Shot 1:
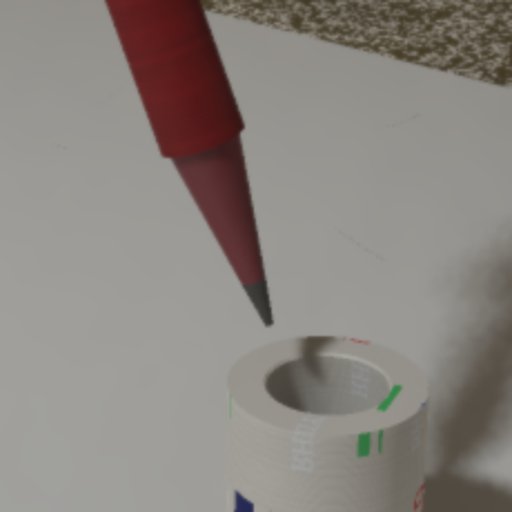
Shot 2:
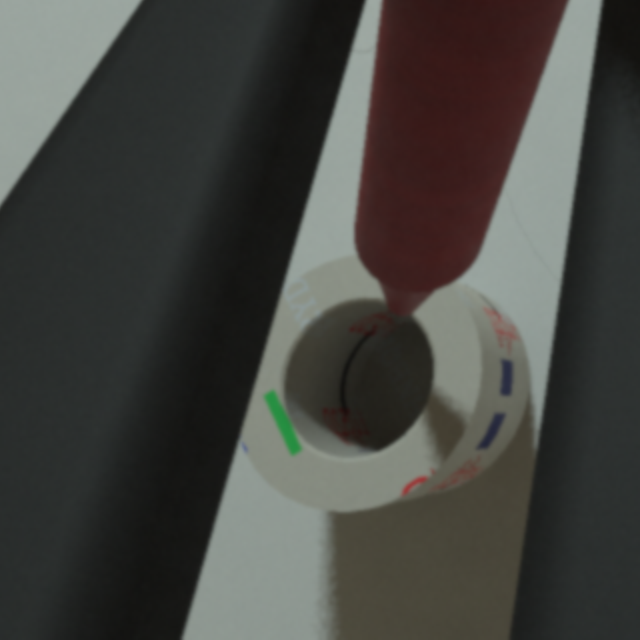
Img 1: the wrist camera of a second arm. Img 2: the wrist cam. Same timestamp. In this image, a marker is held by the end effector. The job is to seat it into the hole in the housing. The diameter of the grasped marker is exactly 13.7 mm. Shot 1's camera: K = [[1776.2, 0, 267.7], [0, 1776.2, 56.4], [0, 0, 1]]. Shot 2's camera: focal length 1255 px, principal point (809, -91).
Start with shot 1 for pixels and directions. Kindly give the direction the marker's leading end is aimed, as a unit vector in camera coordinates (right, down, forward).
[0.32, 0.93, 0.19]

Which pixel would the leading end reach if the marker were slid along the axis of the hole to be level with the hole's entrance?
(268, 376)

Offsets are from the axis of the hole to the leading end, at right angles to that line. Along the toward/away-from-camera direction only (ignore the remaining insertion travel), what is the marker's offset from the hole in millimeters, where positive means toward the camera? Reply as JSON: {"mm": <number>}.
{"mm": -1.6}

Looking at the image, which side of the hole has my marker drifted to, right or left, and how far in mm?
Left, 9.5 mm

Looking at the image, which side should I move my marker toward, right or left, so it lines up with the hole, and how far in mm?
Right, 9.5 mm

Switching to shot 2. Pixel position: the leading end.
(399, 318)

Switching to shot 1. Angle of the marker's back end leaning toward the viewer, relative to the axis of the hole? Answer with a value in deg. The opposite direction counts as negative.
-6

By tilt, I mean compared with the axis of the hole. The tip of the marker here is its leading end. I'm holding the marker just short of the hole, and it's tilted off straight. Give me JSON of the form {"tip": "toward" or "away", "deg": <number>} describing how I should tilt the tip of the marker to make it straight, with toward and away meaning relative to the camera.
{"tip": "away", "deg": 6}

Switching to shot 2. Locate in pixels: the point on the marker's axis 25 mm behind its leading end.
(415, 251)

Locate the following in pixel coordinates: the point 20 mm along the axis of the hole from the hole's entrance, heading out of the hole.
(309, 372)

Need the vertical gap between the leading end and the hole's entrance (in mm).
9.1

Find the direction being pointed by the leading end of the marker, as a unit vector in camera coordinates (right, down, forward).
[-0.32, 0.55, 0.77]

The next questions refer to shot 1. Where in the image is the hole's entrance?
(327, 382)

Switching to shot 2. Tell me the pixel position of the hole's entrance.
(358, 377)

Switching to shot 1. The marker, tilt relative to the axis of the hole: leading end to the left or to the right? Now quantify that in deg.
20° right

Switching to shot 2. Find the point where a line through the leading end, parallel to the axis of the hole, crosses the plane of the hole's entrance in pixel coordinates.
(416, 324)

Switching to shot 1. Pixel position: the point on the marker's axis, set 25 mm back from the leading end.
(217, 180)

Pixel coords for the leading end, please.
(269, 324)
